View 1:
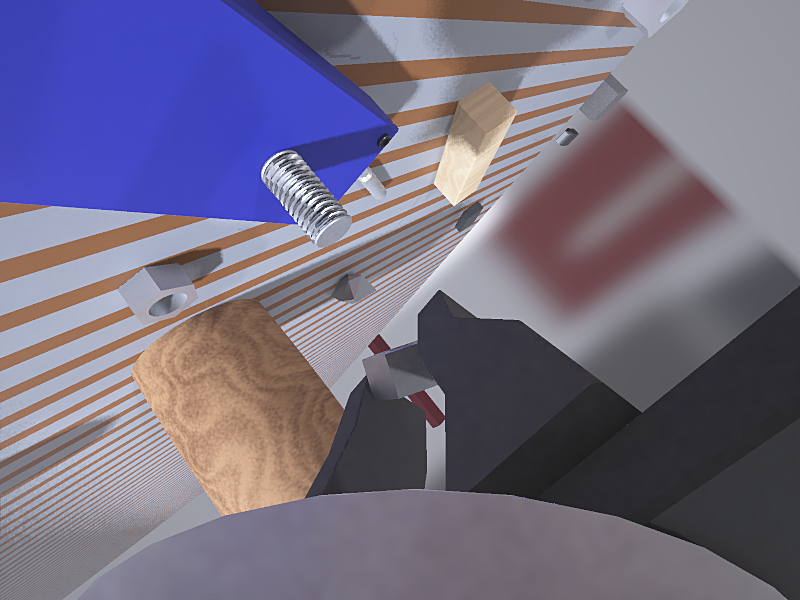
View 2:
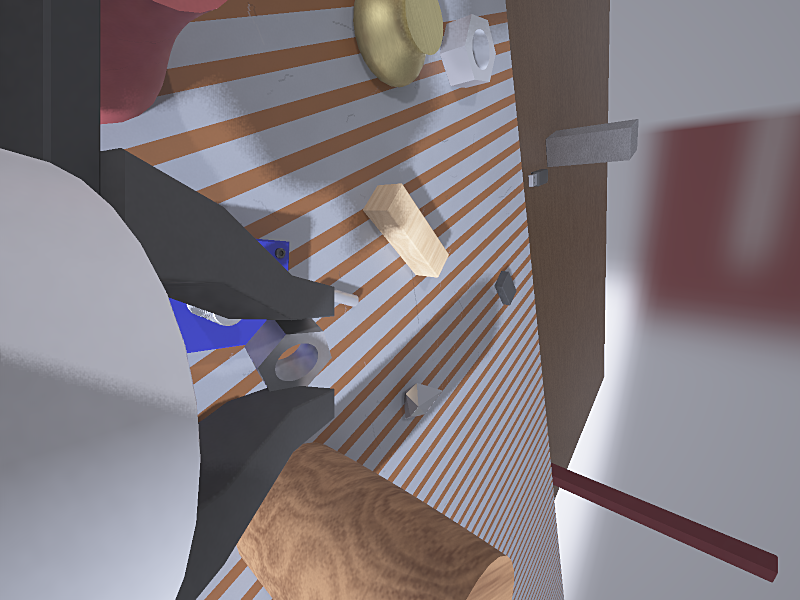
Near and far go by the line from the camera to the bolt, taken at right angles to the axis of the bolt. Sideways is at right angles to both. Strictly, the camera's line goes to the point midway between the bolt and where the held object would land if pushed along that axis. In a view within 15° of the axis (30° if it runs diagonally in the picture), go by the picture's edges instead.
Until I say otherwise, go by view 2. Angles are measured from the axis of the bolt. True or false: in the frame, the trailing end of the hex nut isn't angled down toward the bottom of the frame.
False
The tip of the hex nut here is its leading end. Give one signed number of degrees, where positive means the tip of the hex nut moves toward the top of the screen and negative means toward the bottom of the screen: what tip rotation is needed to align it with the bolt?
-21
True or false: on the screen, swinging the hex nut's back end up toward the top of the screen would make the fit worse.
False
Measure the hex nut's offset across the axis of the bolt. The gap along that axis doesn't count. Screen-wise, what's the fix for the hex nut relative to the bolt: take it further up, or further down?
Take it further up on the screen.
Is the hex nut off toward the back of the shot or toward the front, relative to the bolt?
Toward the back
